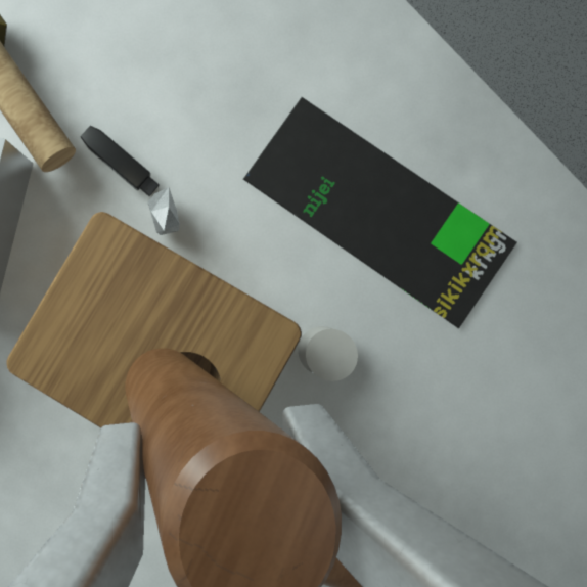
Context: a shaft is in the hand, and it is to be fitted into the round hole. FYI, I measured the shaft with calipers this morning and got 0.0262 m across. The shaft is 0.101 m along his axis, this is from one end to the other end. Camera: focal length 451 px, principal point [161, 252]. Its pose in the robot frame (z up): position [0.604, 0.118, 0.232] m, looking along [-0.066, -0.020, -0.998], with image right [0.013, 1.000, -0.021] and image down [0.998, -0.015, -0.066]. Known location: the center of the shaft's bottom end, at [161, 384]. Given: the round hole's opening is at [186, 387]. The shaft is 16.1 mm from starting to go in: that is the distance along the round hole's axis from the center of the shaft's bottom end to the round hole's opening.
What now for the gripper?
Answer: Swing the shaft's rear end 9 deg to the left, pivoting on its tip. Move the shaft 0.94 cm to the right and 0.47 cm toward the bottom of the picture. Then push it straight in.
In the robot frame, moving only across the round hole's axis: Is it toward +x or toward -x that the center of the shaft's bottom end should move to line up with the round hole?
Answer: +x
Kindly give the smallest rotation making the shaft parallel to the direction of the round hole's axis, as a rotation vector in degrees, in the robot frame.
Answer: [9, 1, 0]
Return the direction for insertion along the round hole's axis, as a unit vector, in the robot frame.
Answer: [0.00, 0.00, -1.00]
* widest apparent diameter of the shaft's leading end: 64 px
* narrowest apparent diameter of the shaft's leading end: 61 px
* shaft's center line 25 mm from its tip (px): [172, 401]
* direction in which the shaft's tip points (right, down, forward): [-0.13, 0.09, 0.99]
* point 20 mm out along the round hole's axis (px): [188, 400]
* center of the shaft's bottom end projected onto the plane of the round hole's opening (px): [162, 375]
